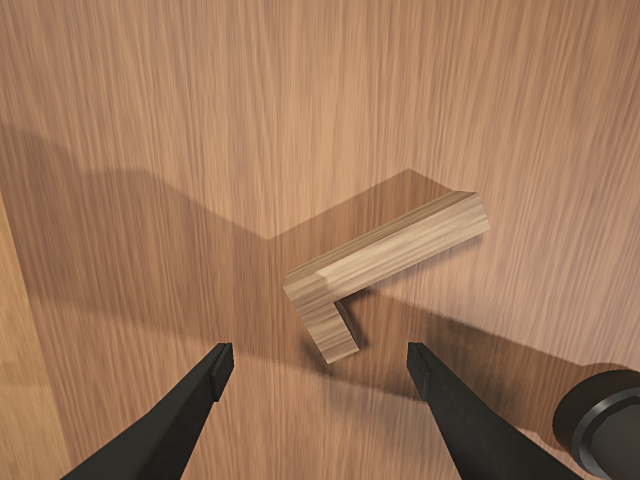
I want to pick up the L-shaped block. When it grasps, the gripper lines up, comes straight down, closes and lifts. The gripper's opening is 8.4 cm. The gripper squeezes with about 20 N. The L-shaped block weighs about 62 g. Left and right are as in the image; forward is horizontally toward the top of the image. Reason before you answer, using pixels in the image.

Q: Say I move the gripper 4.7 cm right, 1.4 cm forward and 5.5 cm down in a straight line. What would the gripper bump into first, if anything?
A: Path of the gripper's tip: (320, 354) to (389, 282)
Height above the table: 6.4 cm to 1.0 cm
After 5.0 cm, a finger hits the L-shaped block at (301, 310).
Answer: The L-shaped block
